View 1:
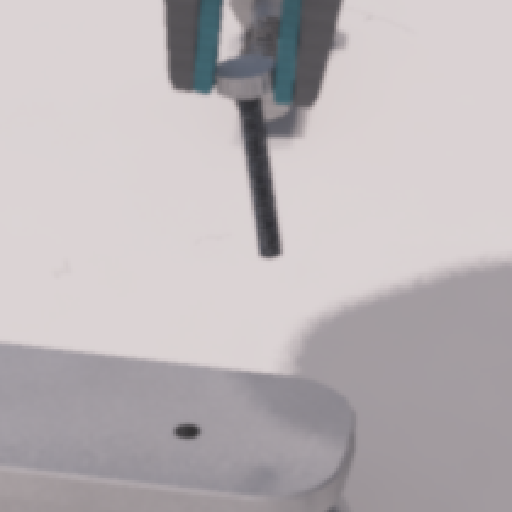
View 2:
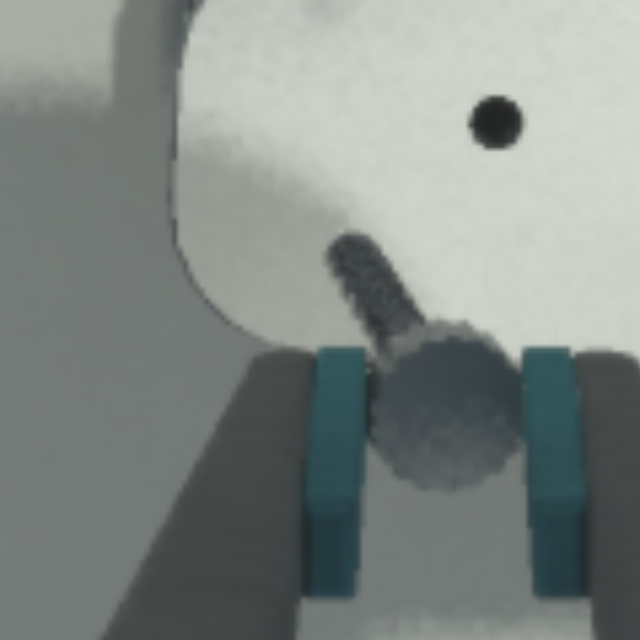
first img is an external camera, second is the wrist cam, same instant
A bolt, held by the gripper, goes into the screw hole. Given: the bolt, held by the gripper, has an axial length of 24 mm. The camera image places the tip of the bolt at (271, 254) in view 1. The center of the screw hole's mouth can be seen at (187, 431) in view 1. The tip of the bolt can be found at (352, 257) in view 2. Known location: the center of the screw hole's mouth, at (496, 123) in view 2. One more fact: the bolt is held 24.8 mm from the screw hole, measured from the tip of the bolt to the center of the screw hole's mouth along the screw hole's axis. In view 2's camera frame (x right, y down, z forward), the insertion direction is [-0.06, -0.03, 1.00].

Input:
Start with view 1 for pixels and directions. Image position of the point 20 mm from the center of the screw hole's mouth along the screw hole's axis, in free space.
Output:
(188, 291)
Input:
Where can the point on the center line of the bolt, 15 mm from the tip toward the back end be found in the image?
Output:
(254, 139)
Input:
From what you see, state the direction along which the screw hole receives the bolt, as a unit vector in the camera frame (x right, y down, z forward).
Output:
[-0.05, 0.88, 0.48]
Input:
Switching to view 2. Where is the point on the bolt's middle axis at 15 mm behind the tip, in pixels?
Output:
(408, 348)
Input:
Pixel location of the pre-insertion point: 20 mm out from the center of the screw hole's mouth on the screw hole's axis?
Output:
(524, 194)
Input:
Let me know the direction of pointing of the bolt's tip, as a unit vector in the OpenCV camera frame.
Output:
[-0.21, -0.08, 0.97]
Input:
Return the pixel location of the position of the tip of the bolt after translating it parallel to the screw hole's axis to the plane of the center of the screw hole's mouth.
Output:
(341, 160)
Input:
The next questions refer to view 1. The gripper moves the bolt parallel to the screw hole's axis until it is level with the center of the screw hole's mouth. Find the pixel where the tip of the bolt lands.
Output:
(267, 427)
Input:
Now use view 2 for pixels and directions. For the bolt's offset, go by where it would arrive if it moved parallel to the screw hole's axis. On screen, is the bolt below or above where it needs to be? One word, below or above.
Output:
below
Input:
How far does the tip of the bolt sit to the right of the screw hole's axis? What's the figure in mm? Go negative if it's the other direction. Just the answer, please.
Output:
-9.5
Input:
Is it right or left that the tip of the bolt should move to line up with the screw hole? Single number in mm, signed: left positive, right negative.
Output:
-9.5
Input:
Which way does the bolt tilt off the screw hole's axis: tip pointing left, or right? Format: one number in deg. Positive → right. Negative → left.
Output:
-8.8
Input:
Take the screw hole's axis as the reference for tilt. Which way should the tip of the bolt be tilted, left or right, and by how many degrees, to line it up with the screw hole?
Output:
Right, 8.8 degrees
